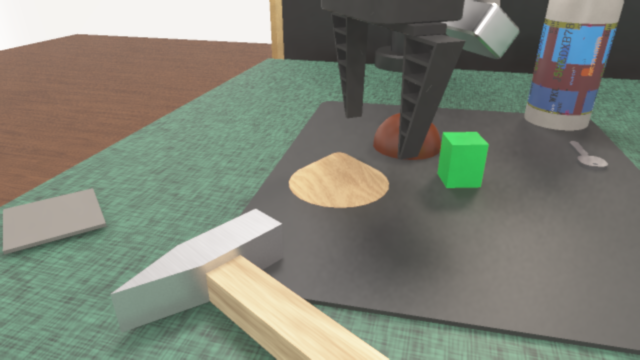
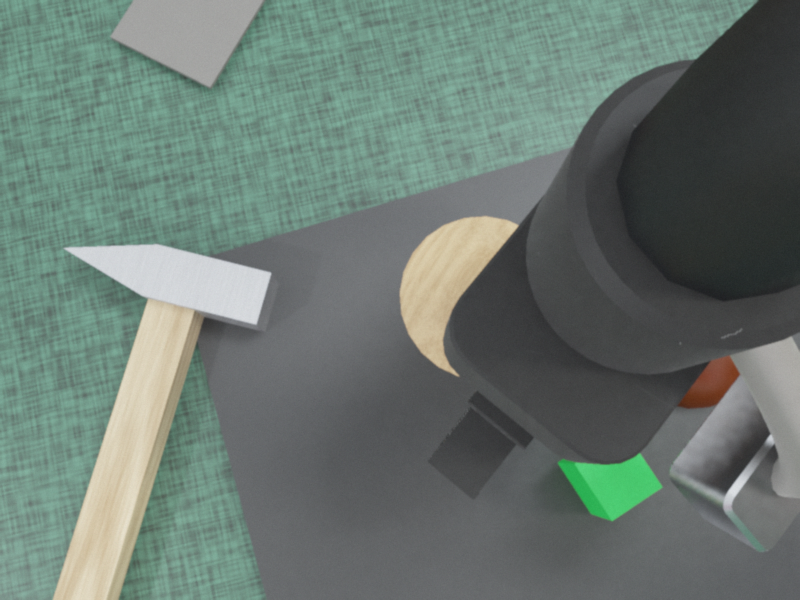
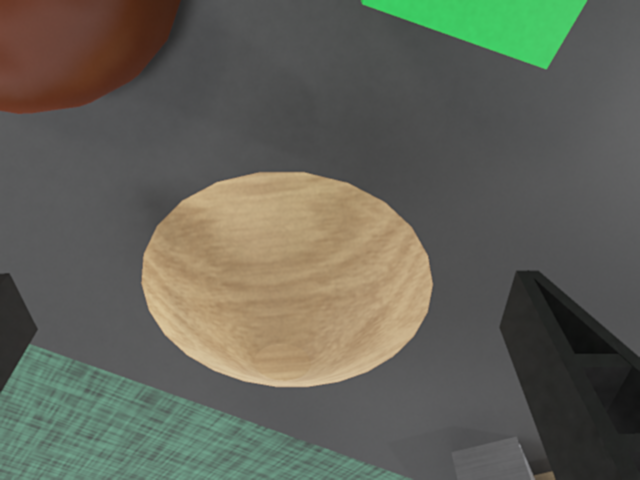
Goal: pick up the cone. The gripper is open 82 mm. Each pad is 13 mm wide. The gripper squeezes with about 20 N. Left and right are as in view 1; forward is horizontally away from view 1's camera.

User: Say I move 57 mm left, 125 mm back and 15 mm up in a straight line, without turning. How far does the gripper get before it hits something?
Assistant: All the way
